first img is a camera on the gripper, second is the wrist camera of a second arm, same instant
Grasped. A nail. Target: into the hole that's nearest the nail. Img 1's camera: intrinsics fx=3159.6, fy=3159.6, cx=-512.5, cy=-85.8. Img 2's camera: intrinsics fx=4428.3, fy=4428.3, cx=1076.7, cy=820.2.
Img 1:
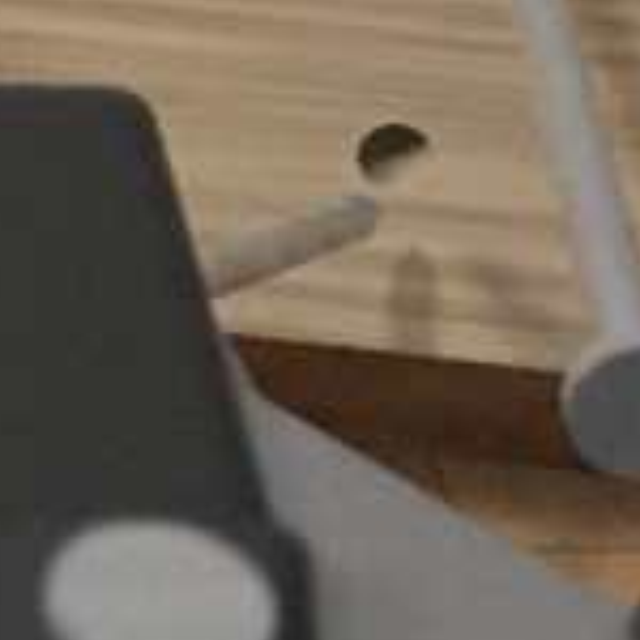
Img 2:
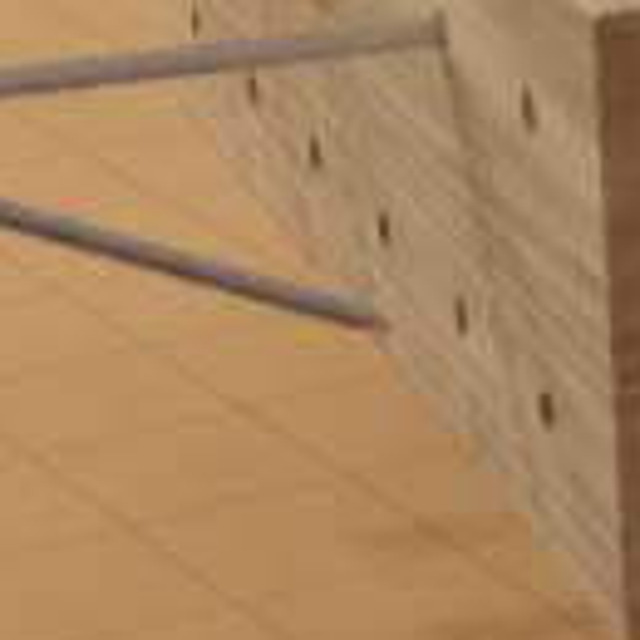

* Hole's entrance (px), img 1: [394, 156]
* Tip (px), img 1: [380, 207]
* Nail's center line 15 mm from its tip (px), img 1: [242, 261]
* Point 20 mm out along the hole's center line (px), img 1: [436, 414]
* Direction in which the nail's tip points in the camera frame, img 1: [0.58, -0.06, 0.81]
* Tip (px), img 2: [395, 327]
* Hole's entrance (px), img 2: [461, 319]
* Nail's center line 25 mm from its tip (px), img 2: [28, 220]
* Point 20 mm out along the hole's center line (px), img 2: [162, 360]
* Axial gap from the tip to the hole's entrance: 4 mm
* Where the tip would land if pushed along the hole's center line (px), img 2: [457, 318]
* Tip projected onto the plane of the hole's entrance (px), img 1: [373, 158]
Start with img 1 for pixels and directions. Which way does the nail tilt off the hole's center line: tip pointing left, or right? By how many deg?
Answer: Right, 20°
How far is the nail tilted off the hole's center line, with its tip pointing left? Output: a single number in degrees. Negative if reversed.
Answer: -20
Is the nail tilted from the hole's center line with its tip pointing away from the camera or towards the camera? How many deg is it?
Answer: Away, 24°
